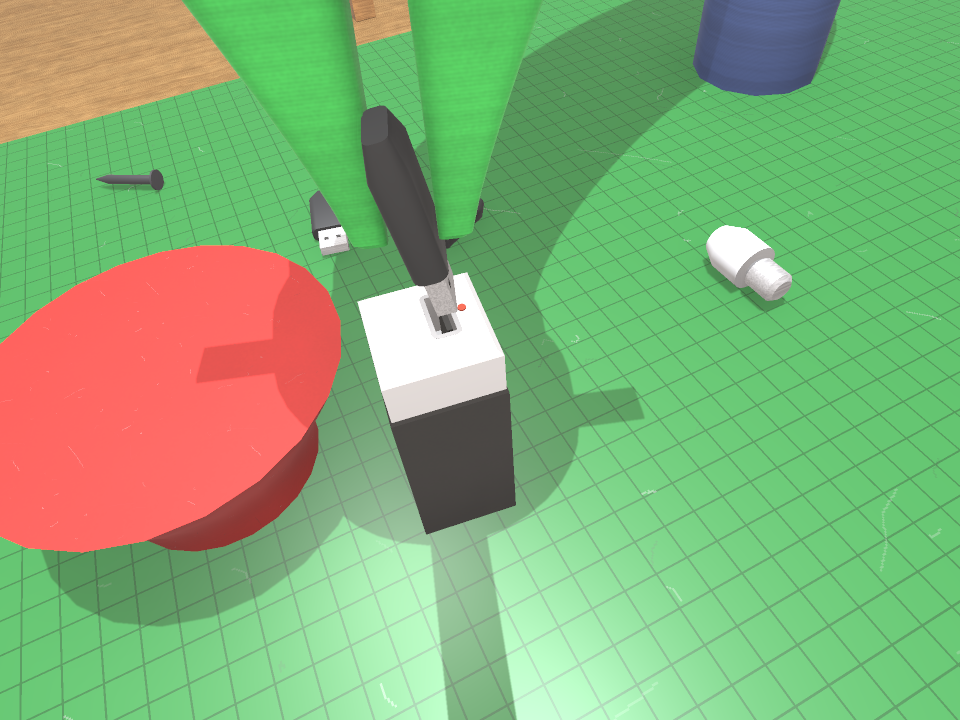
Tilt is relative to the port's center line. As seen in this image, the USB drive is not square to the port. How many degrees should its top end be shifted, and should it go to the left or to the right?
9.8 degrees, to the right
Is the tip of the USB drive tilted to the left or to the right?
The tip is tilted to the right.
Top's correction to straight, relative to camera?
1.6° away from the camera.
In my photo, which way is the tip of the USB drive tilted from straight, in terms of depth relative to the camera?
Away from the camera
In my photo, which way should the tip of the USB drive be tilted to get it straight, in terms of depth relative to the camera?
Toward the camera
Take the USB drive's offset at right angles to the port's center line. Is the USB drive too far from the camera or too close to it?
Too close to the camera, by 1.1 mm.
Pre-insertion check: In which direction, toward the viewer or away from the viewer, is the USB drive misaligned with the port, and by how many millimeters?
Toward the viewer, 1.1 mm
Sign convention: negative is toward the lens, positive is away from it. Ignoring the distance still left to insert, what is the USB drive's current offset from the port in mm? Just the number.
-1.1
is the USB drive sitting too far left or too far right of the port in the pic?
too far right
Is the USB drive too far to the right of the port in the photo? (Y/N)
Y
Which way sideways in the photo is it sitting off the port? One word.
right
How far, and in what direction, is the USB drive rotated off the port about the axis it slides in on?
11.1 degrees clockwise
